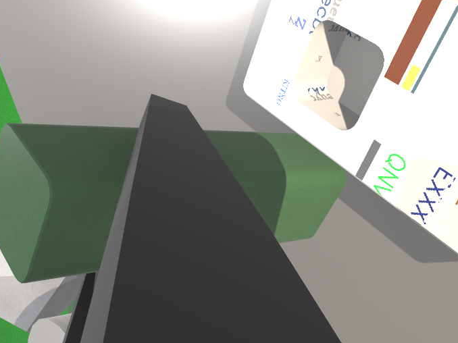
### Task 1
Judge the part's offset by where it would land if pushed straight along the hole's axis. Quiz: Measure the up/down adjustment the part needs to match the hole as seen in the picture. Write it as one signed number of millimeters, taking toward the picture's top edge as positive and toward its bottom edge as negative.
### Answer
+23 mm
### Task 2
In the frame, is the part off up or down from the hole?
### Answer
down
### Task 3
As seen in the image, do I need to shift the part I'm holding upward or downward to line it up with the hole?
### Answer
upward
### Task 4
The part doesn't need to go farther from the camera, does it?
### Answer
No, it doesn't.
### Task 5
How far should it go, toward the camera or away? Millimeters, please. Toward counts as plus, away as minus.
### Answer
+1 mm
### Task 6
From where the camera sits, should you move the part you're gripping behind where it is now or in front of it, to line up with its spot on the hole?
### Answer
In front
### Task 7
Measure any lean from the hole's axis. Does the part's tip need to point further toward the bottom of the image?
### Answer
No
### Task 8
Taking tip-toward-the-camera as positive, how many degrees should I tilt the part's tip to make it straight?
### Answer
5.9 degrees
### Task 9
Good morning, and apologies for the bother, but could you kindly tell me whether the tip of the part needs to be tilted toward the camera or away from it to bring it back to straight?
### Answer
Toward
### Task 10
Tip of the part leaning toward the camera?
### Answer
No
